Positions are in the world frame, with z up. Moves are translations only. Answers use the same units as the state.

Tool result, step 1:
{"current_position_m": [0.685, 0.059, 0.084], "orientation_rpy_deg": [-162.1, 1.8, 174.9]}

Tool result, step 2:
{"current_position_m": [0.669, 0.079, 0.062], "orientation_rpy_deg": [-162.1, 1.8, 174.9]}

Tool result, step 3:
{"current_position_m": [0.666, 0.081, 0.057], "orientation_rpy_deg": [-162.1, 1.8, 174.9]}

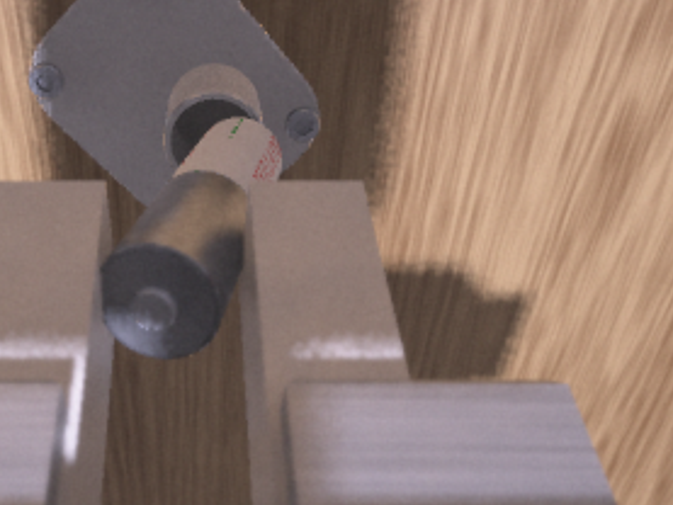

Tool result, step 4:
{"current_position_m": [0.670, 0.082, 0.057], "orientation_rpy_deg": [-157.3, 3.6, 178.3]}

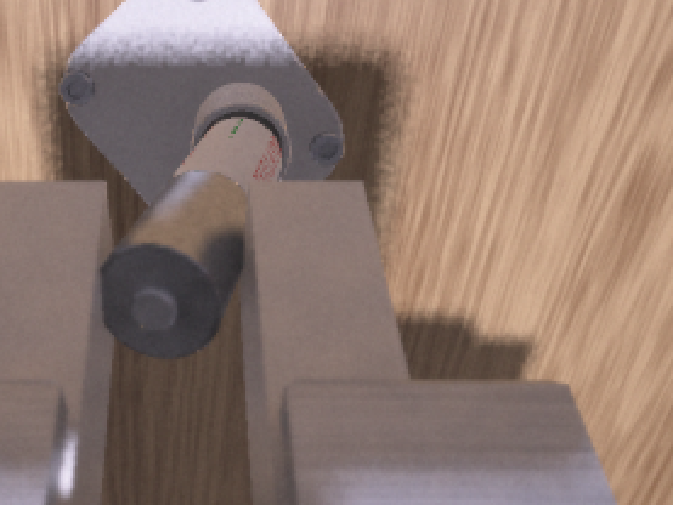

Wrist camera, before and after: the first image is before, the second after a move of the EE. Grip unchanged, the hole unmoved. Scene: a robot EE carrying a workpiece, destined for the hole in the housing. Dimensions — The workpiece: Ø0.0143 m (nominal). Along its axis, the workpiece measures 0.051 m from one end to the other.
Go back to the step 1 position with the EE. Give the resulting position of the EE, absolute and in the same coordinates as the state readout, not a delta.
[0.685, 0.059, 0.084]
